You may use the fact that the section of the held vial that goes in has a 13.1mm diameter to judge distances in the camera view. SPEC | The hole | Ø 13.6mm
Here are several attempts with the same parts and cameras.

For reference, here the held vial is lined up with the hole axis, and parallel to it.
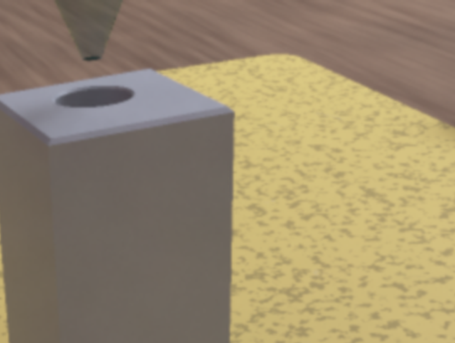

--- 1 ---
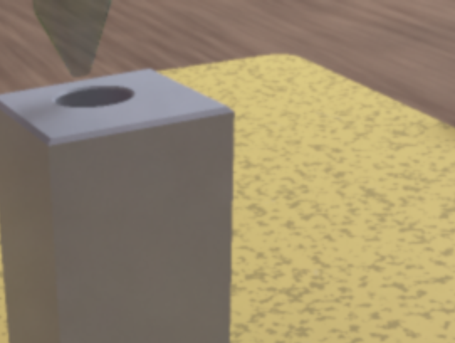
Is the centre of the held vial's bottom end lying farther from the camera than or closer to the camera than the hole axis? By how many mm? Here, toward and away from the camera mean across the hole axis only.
farther, 0.3 mm

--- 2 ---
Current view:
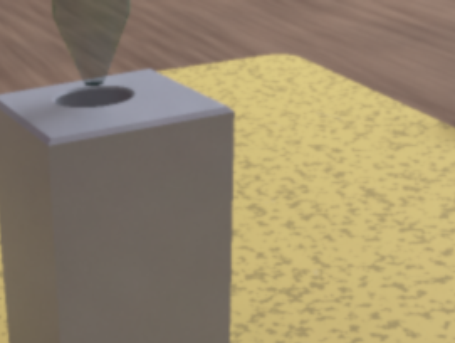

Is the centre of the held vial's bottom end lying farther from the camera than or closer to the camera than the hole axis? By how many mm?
closer, 0.1 mm

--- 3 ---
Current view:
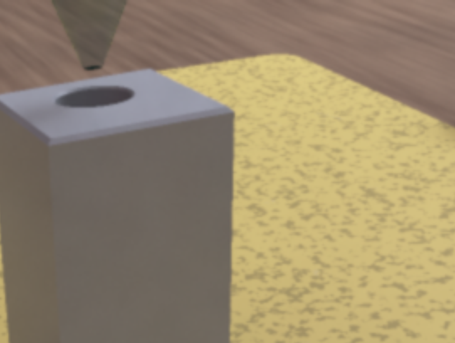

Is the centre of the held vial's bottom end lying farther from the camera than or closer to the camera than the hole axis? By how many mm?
farther, 0.1 mm

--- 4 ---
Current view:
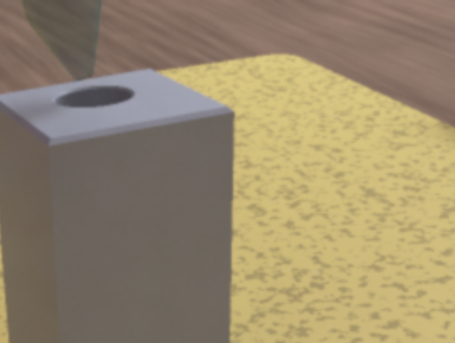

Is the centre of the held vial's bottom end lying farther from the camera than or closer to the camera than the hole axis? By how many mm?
closer, 1.0 mm

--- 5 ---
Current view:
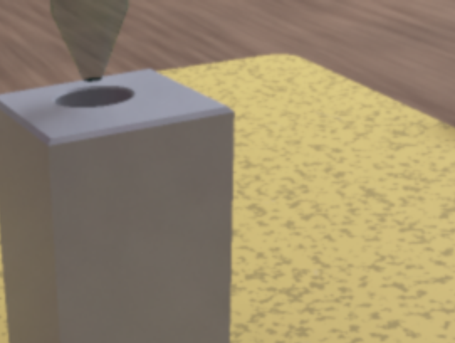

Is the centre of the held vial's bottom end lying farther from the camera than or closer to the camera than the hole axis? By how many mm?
closer, 0.1 mm

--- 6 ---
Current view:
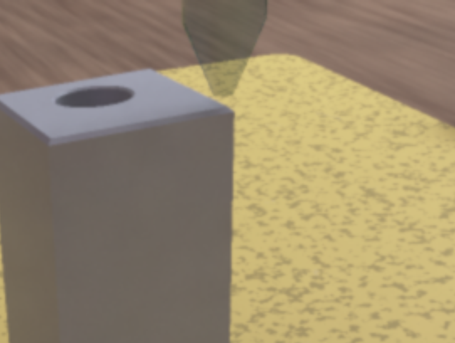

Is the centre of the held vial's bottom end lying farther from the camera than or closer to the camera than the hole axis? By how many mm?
closer, 10.4 mm

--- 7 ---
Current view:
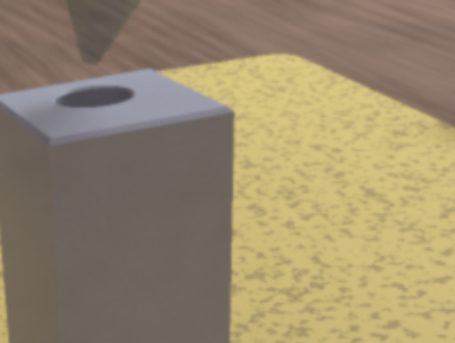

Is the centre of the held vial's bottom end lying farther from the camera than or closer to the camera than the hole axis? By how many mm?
farther, 1.6 mm
